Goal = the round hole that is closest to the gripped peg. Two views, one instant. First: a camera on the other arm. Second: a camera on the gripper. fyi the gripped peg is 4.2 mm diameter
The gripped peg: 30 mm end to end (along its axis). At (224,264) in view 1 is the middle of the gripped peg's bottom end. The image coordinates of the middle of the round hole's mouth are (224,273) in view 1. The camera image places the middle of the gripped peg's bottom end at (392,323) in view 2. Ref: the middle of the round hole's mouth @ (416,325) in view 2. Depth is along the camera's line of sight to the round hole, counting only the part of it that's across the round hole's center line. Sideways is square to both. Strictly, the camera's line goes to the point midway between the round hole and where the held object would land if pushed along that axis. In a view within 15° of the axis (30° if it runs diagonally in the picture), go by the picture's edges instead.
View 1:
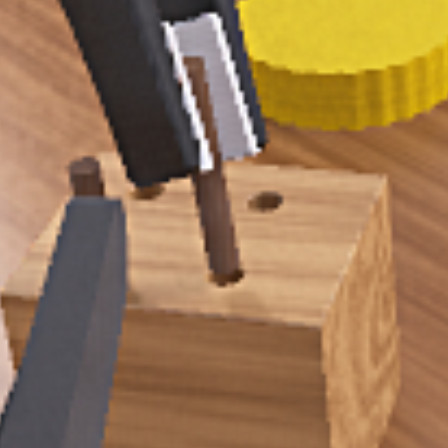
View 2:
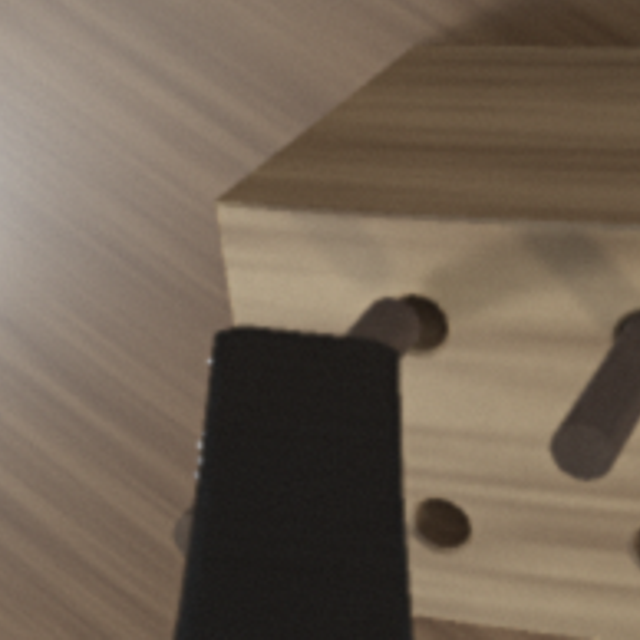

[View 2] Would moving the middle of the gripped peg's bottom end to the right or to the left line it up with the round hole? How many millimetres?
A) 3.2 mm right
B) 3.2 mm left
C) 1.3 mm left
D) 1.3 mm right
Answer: D

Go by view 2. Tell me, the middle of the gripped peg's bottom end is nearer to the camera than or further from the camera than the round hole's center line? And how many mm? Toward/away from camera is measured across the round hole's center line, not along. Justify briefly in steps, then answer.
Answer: View 2: leading end at (392,323), round hole at (416,325)
View 1: leading end at (224,264), round hole at (224,273)
Let g be the gap along the axis, d the offset away from view 2's camera, and s the offset to the right in view 2
s ≈ -1.3 mm
In view 2 it looks 1.0 mm out along the axis: 0.59 g + 0.81 d + 0.01 s = 1.0
In view 1 it looks 0.1 mm across the axis (right is positive): 0.91 d - 0.42 s = 0.1
Solving: g = 2.4 mm, d = -0.5 mm
So: 0.5 mm nearer

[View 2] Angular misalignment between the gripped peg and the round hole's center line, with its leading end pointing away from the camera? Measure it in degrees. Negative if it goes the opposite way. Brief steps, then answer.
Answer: If it were straight, the gripped peg would be seen about 36° from end-on
It's seen about 34° from end-on
Its rear end leans 36 - 34 = 2° nearer to the camera, so its leading end points further from the camera
So: 2

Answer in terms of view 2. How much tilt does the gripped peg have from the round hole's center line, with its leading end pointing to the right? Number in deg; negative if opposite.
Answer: -2
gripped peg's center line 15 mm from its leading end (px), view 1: (206,166)
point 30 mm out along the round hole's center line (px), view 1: (199,72)
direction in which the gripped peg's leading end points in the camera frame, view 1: [0.10, 0.85, 0.52]
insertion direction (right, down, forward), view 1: [0.04, 0.85, 0.52]
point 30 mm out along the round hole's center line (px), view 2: (213,545)
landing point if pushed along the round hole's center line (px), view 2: (406,308)
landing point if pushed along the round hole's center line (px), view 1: (226,280)

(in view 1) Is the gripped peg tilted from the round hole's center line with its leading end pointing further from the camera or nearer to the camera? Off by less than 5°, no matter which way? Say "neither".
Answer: neither

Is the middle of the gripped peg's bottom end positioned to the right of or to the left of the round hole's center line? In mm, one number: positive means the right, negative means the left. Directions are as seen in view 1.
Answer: 0.1
